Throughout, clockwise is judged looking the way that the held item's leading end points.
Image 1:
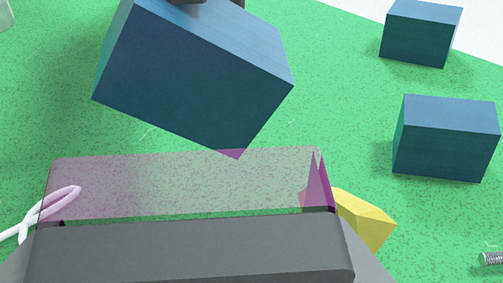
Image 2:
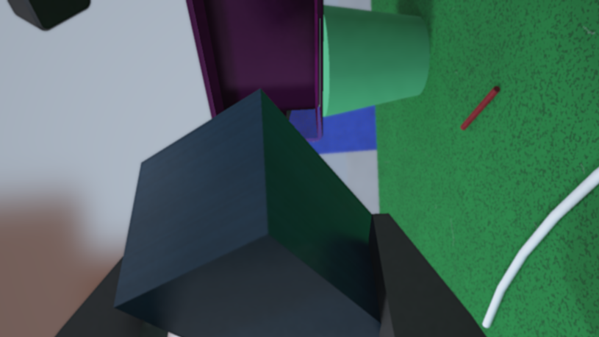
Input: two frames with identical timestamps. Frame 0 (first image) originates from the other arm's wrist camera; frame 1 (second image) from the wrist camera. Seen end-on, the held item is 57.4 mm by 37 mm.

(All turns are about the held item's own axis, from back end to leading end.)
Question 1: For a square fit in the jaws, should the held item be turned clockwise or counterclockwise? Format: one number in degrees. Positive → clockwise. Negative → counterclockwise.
31

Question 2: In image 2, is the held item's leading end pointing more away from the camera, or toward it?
Away
